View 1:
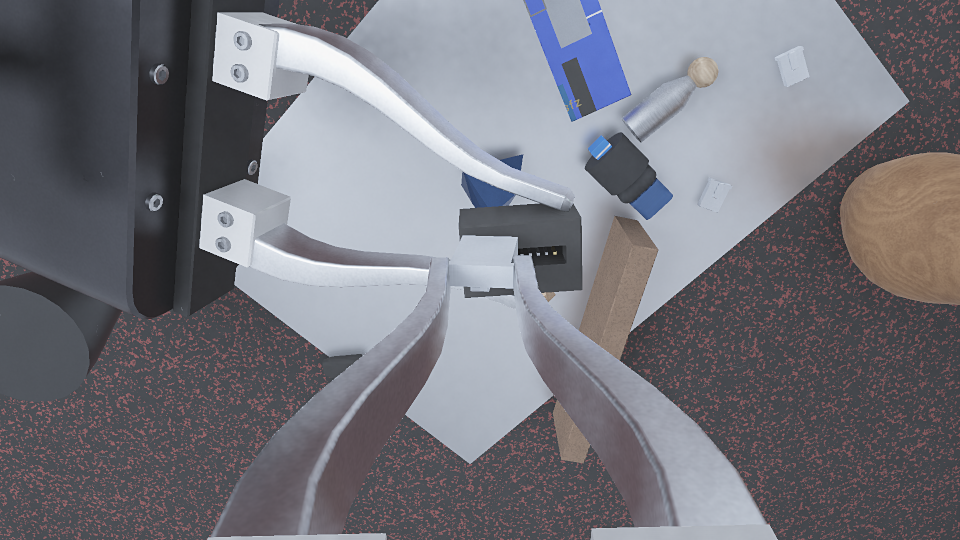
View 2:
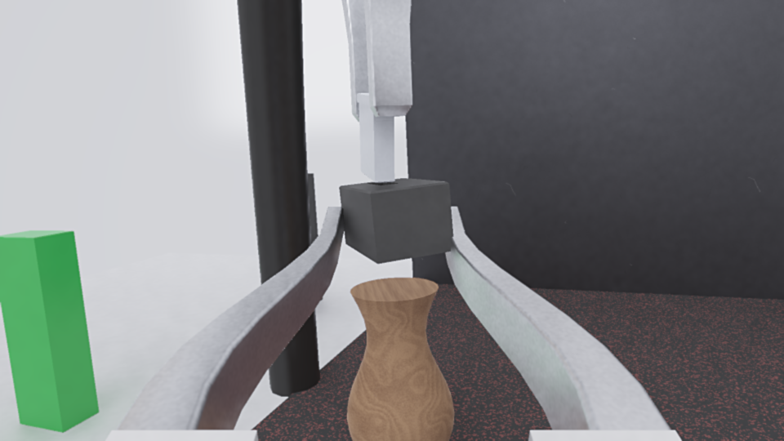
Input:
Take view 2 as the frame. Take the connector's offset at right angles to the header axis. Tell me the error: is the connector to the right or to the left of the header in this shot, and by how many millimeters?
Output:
To the left, 1.0 millimeters
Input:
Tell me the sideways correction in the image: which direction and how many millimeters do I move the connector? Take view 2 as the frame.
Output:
Right, 1.0 mm
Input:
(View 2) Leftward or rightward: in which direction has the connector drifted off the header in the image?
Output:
Leftward
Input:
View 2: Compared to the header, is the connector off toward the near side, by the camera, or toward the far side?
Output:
Toward the near side, 12.4 mm.
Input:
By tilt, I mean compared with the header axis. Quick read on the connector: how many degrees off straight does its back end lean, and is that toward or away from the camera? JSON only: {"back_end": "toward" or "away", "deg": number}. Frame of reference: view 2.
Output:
{"back_end": "toward", "deg": 8}
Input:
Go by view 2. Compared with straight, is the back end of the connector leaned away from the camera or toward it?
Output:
Toward the camera
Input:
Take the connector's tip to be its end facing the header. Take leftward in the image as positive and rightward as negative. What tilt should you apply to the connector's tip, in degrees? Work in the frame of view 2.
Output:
-5°
